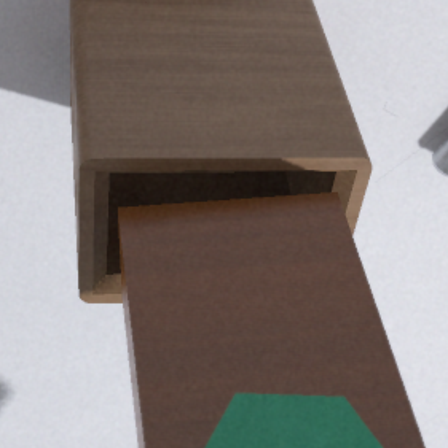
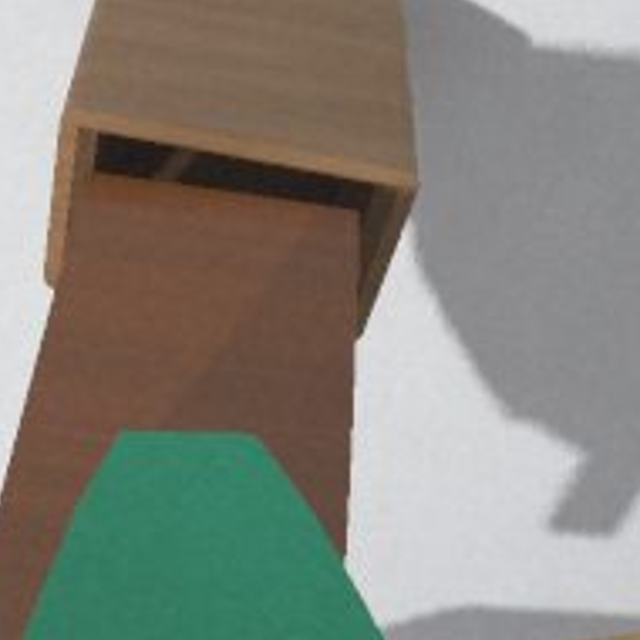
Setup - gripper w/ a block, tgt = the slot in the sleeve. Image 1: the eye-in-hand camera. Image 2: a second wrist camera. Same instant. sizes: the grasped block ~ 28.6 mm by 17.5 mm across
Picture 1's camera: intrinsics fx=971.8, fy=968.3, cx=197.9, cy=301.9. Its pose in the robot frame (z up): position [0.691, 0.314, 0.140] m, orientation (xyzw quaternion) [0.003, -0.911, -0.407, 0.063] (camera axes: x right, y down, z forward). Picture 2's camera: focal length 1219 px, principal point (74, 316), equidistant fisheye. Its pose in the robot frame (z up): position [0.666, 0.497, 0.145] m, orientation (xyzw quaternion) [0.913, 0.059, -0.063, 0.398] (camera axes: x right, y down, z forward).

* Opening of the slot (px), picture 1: (219, 234)
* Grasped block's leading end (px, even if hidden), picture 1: (225, 245)
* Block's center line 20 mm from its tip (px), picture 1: (249, 358)
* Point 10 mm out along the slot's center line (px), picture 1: (228, 288)
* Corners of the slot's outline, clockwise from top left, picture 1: (110, 182), (339, 181), (313, 280), (107, 284)
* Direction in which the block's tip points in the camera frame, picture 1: [-0.13, -0.73, 0.67]
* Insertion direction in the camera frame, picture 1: [-0.11, -0.74, 0.66]
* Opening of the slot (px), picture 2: (221, 234)
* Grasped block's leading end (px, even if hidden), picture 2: (214, 246)
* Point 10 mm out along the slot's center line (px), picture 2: (214, 299)
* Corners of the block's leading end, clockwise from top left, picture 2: (93, 172), (352, 210), (326, 315), (88, 280)
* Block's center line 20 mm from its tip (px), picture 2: (194, 387)
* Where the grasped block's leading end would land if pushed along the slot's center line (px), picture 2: (216, 234)
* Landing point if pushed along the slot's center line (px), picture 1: (223, 234)
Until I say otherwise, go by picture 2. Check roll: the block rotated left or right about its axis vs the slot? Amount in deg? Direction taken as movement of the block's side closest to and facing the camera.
Left, 4°
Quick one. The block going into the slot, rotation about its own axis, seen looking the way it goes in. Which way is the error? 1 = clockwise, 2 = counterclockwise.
2
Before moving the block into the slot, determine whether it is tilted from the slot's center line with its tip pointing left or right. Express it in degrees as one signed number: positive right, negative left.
1
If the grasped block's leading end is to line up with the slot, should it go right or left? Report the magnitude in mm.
Right, 0.6 mm
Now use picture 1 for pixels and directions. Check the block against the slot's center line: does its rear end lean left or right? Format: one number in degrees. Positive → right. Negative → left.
1
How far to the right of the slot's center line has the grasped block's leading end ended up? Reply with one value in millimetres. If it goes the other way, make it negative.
0.6
